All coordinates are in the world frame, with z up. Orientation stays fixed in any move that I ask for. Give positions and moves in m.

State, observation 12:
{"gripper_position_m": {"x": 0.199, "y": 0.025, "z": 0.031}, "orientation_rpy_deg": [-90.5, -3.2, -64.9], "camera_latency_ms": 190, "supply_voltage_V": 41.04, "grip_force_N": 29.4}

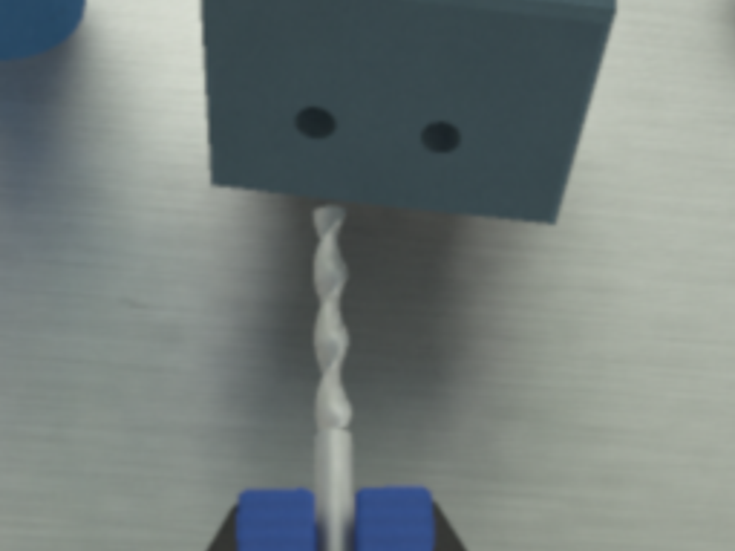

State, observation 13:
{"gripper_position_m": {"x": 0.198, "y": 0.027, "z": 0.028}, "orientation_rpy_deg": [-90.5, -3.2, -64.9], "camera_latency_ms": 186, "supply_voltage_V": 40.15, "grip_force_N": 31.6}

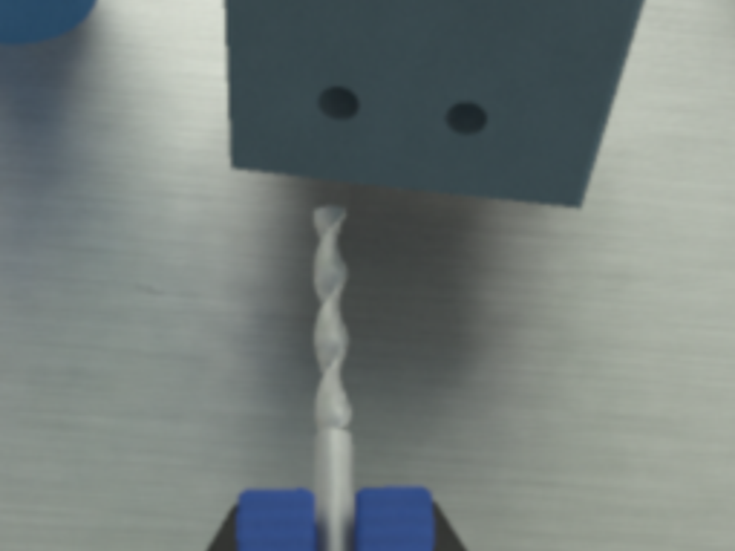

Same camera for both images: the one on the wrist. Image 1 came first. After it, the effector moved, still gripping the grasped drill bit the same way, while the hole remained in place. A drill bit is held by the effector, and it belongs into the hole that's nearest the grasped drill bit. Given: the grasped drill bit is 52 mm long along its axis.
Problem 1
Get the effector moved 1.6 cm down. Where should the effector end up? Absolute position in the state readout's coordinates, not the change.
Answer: {"x": 0.198, "y": 0.027, "z": 0.012}
